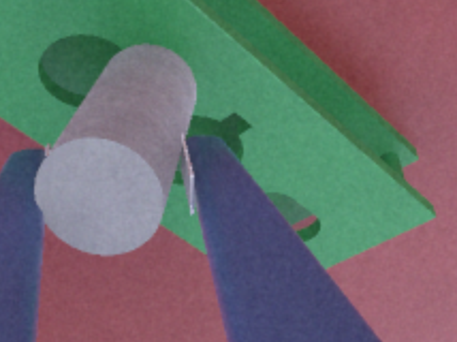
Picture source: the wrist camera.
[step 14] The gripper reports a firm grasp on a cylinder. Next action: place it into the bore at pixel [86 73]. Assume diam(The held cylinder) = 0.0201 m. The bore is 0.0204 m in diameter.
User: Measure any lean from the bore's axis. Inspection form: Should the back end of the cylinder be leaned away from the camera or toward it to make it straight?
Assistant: The back end should be leaned 20° away from the camera.
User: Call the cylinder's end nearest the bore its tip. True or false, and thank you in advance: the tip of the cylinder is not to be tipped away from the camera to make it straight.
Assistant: True
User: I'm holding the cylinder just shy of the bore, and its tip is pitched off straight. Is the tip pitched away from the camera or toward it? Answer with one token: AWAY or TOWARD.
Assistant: AWAY
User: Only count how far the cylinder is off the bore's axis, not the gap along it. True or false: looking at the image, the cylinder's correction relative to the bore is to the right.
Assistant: False
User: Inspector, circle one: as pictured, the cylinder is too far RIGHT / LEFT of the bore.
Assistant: Right
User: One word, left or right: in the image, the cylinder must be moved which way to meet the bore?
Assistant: left
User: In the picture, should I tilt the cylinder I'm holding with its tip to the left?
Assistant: Yes
